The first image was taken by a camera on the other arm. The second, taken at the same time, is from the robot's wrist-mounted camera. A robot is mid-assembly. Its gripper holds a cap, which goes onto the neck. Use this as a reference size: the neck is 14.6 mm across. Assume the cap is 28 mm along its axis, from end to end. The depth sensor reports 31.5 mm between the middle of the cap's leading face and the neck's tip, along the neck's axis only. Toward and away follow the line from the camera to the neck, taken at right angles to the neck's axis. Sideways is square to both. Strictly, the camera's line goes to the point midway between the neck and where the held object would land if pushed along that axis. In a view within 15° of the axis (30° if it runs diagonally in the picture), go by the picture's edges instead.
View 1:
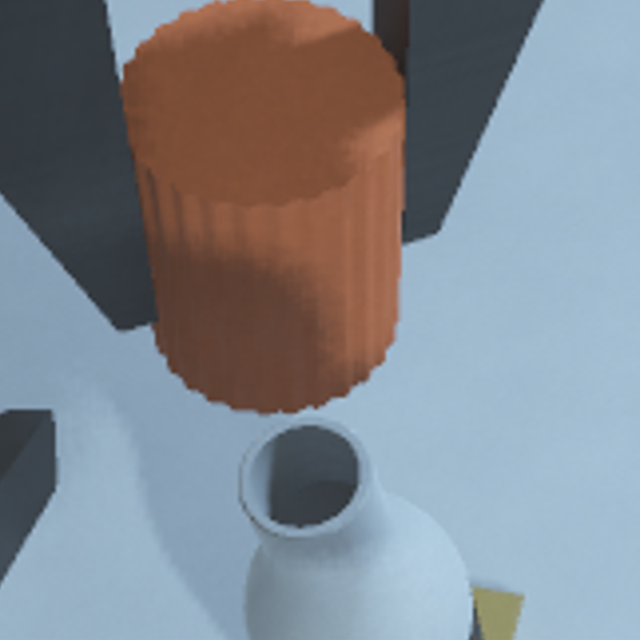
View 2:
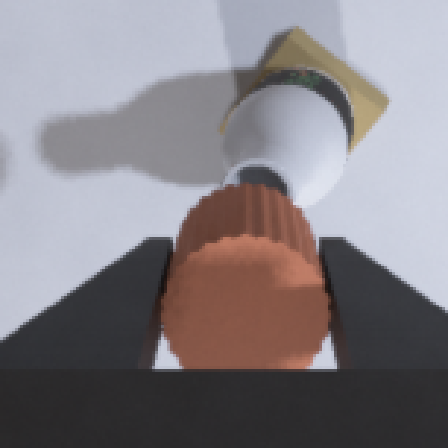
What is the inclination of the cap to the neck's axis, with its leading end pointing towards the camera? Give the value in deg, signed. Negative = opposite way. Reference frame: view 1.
2
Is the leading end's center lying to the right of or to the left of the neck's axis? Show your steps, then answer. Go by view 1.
Leading end at (275, 312), neck at (304, 475)
Gap along the axis ≈ 31.5 mm
Pushed straight on, it lands at (331, 462)
Its miss has a component of 30.3 px to the right
Scale that way ≈ 9.43 px/mm
Offset = 30.3 / 9.43 = 3.2 mm
Answer: right
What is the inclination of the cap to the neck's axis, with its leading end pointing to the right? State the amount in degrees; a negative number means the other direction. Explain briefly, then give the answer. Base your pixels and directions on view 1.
Leading end at (275, 312)
20 mm back along its center line: (265, 164)
If it were straight, that would be at (228, 185)
The difference has a component of 42.0 px to the right
At about 12.44 px/mm, that's 42.0 / 12.44 = 3.4 mm
Its rear end leans asin(3.4 / 20) = 10° that way, so its leading end points to the left
Answer: -10
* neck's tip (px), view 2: (257, 195)
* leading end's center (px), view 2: (245, 251)
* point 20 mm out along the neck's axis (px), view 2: (238, 228)
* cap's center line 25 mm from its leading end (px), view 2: (245, 308)
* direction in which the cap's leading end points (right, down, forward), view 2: [-0.01, -0.27, 0.96]
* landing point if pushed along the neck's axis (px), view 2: (274, 195)
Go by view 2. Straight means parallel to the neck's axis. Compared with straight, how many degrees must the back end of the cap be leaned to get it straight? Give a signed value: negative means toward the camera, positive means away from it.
+6°
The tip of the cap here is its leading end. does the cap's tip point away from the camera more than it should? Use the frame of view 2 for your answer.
yes
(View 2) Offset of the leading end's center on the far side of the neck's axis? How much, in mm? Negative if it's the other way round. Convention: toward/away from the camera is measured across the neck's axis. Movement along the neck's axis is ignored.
-1.6
